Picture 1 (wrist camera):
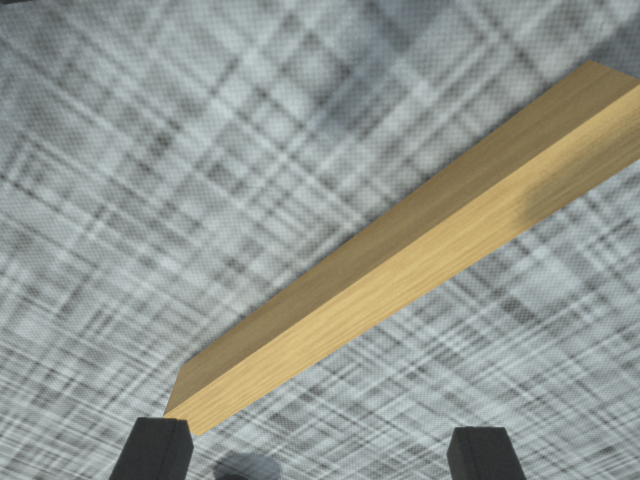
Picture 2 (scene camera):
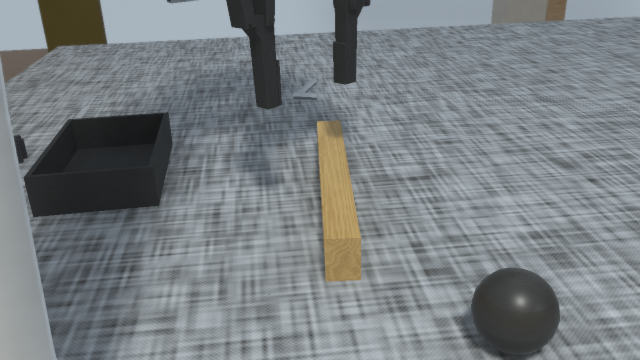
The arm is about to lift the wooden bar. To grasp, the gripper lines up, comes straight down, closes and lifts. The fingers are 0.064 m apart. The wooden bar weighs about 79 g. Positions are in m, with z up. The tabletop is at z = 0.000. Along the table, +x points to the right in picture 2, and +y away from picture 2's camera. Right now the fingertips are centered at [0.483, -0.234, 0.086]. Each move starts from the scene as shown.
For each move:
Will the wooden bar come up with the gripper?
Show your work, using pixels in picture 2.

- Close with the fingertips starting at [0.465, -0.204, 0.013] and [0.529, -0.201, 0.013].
Open fingertips: [291, 172] and [371, 169]
Their height above the table: 0.013 m
Way in: clear.
The fingers overlap it by 0.016 m from their tips.
Width at the pads: 0.020 m
Once gripped, the pads press on it head-on.
Weight: about 79 g
Center of mass: [334, 184], 0.030 m horizontally from the middle of where it's gripped
The pads can hold that.
Answer: Yes.

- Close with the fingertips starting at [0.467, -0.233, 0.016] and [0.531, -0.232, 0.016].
Open fingertips: [291, 183] and [376, 180]
Their height above the table: 0.016 m
Way in: clear.
The fingers overlap it by 0.012 m from their tips.
Width at the pads: 0.020 m
Once gripped, the pads press on it head-on.
Weight: about 79 g
Center of mass: [334, 184], 0.001 m horizontally from the middle of where it's gripped
The pads can hold that.
Answer: Yes.

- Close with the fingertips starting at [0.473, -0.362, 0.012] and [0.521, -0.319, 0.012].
Open fingertips: [292, 284] and [372, 244]
Their height above the table: 0.012 m
Way in: clear.
The fingers overlap it by 0.017 m from their tips.
They meet a corner or a slope.
That's too steep for friction to hold.
Answer: No.

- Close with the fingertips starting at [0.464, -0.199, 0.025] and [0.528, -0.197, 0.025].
Open fingertips: [288, 155] and [369, 152]
Their height above the table: 0.025 m
Way in: clear.
The fingers overlap it by 0.003 m from their tips.
Width at the pads: 0.020 m
Once gripped, the pads press on it head-on.
Weight: about 79 g
Center of mass: [334, 184], 0.034 m horizontally from the middle of where it's gripped
The pads can hold that.
Answer: Yes.

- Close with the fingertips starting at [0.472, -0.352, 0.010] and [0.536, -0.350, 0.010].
Open fingertips: [292, 277] and [404, 272]
Their height above the table: 0.010 m
Way in: clear.
Between the pads: nothing. They close 0.004 m to the side of it.
Answer: No.

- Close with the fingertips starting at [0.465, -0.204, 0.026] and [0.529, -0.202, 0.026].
Open fingertips: [290, 157] and [371, 154]
Their height above the table: 0.026 m
Way in: clear.
The fingers overlap it by 0.003 m from their tips.
Width at the pads: 0.020 m
Once gripped, the pads press on it head-on.
Weight: about 79 g
Center of mass: [334, 184], 0.029 m horizontally from the middle of where it's gripped
The pads can hold that.
Answer: Yes.

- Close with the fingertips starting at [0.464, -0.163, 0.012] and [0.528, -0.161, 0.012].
Open fingertips: [292, 154] and [366, 151]
Their height above the table: 0.012 m
Way in: clear.
The fingers overlap it by 0.017 m from their tips.
Width at the pads: 0.020 m
Once gripped, the pads press on it head-on.
Weight: about 79 g
Center of mass: [334, 184], 0.070 m horizontally from the middle of where it's gripped
The pads can hold that.
Answer: Yes.

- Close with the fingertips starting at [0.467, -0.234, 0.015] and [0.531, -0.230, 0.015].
Open fingertips: [291, 185] and [376, 181]
Their height above the table: 0.015 m
Way in: clear.
The fingers overlap it by 0.014 m from their tips.
Width at the pads: 0.020 m
Once gripped, the pads press on it head-on.
Weight: about 79 g
Center of mass: [334, 184], 0.001 m horizontally from the middle of where it's gripped
The pads can hold that.
Answer: Yes.
